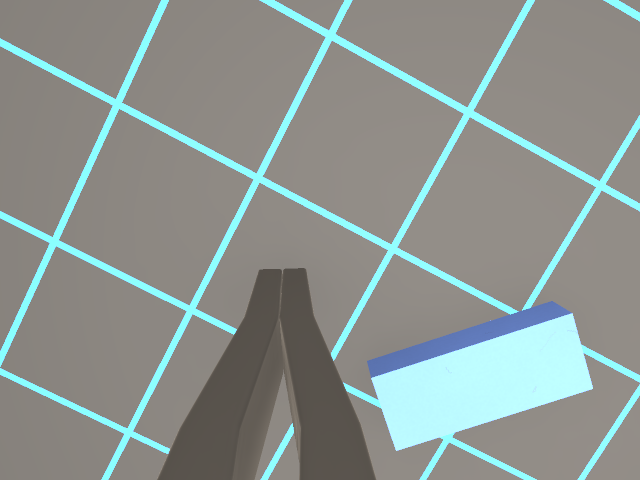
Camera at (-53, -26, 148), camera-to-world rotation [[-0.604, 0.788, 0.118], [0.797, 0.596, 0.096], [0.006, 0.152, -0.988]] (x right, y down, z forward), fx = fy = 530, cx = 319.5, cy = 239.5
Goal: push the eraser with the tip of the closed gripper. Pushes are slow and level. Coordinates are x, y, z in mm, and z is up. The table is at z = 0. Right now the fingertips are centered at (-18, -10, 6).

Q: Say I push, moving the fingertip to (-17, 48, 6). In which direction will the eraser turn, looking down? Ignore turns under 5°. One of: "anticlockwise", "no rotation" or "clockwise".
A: anticlockwise

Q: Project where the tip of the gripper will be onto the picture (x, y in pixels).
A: (449, 420)

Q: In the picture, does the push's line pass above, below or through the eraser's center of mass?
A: Below it
